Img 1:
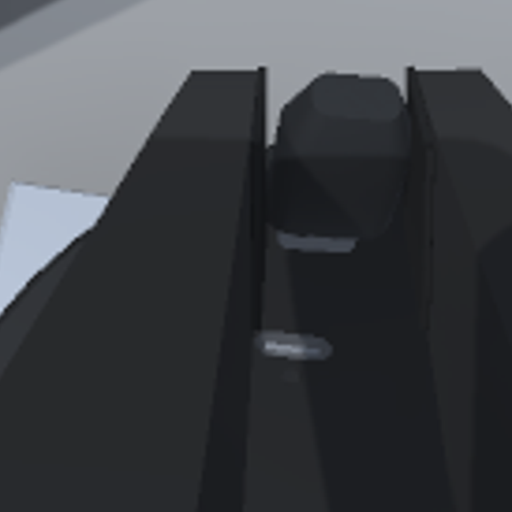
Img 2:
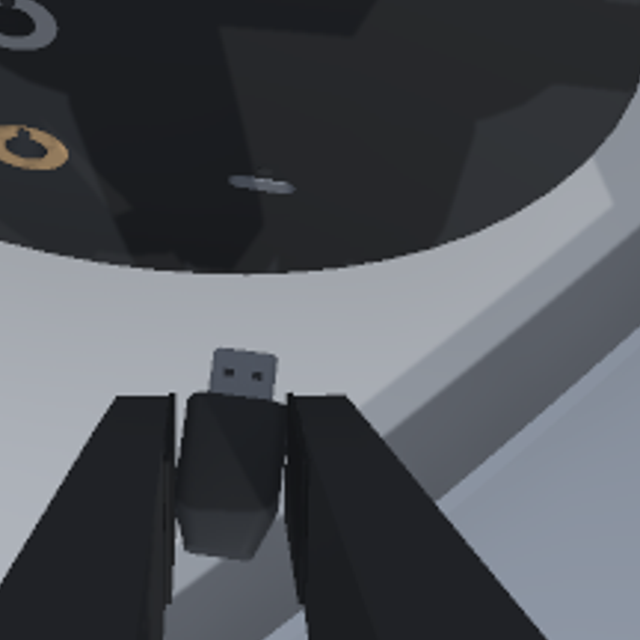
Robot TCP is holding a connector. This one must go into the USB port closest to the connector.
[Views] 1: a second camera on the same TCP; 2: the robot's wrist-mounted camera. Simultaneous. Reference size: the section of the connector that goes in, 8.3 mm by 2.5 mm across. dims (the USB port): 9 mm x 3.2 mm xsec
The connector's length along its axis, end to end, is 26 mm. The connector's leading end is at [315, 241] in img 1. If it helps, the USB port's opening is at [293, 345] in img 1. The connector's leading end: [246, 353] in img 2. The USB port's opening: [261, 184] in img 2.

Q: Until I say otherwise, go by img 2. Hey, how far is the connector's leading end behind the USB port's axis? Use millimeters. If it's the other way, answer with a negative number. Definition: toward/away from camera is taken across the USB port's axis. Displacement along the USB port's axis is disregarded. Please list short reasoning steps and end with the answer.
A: Img 2: tip at [246, 353], USB port at [261, 184]
Img 1: tip at [315, 241], USB port at [293, 345]
Let g be the gap along the axis, d the offset away from img 2's camera, and s the offset to the right in img 2
s ≈ 0.9 mm
In img 2 it looks 21.6 mm out along the axis: 0.88 g + 0.47 d = 21.6
In img 1 it looks 11.5 mm out along the axis: 0.48 g + 0.85 d - 0.2 s = 11.5
Solving: g = 24.6 mm, d = -0.2 mm
Final answer: -0.2
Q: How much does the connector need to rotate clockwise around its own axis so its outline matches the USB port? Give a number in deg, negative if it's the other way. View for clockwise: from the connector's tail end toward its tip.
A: 4
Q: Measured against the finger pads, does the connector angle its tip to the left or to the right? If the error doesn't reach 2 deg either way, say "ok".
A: right
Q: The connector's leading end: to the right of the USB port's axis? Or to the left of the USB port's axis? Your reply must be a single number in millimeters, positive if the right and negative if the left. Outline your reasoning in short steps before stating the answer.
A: Tip at [246, 353], USB port at [261, 184]
Gap along the axis ≈ 24.5 mm
Pushed straight in, it lands at [268, 185]
Its miss has a component of 6.7 px to the right
Scale that way ≈ 7.3 px/mm
Offset = 6.7 / 7.3 = 0.9 mm
Final answer: 0.9
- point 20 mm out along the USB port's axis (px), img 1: [318, 263]
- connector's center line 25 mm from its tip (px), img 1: [354, 104]
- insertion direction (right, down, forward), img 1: [-0.14, 0.70, 0.70]
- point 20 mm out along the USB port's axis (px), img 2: [243, 320]
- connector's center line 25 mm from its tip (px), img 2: [219, 544]
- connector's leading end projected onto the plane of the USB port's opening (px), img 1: [285, 346]
